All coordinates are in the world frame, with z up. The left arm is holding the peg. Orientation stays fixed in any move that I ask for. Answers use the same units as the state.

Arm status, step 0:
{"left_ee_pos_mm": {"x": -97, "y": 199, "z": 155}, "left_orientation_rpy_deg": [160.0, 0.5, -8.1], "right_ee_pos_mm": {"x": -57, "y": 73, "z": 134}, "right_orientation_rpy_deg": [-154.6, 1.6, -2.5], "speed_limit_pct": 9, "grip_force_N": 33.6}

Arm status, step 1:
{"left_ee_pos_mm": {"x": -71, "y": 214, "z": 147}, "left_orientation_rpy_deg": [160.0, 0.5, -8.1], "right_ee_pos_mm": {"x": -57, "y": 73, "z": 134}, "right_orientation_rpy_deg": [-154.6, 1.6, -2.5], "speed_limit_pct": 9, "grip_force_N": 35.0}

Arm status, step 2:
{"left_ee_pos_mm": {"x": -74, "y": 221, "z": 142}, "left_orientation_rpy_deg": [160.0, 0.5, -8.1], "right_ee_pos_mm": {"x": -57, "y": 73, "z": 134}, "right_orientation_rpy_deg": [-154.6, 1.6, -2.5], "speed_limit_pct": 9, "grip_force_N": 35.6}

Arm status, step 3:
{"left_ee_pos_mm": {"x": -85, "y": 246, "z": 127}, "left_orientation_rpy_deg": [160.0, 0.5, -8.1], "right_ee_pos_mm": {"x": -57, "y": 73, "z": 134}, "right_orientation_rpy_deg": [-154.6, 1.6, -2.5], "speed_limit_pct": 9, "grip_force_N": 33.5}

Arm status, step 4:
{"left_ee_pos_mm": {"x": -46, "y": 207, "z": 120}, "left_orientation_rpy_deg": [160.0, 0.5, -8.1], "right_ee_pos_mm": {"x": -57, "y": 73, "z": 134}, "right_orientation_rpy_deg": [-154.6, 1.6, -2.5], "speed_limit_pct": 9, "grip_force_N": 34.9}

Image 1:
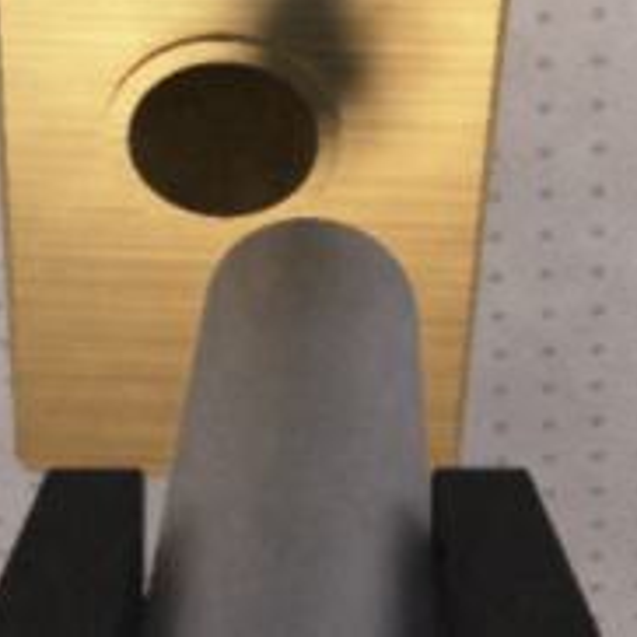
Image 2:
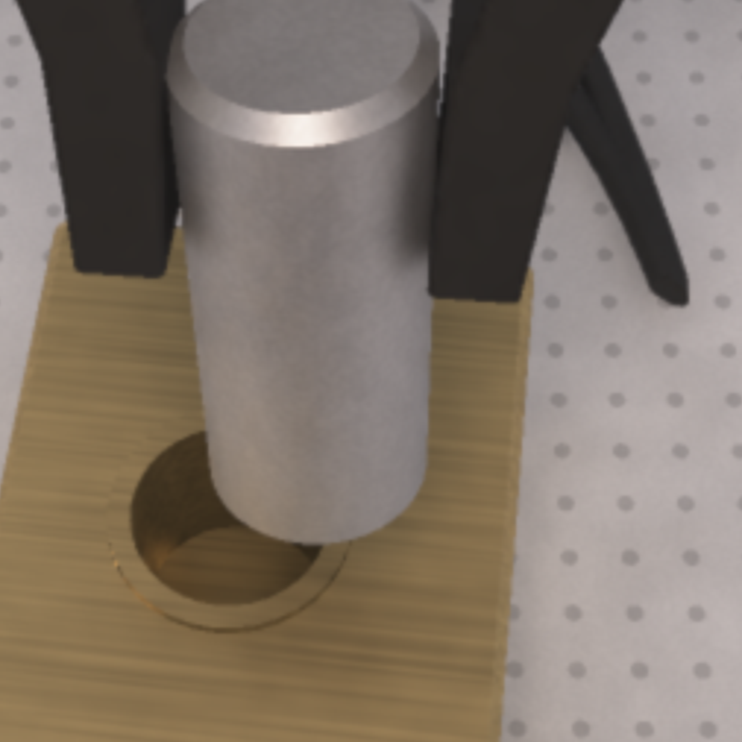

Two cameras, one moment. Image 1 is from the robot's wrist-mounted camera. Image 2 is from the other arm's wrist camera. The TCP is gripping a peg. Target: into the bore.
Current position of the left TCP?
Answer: {"x": -46, "y": 207, "z": 120}

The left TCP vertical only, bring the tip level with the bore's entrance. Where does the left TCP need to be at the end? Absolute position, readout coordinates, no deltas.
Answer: {"x": -46, "y": 207, "z": 96}
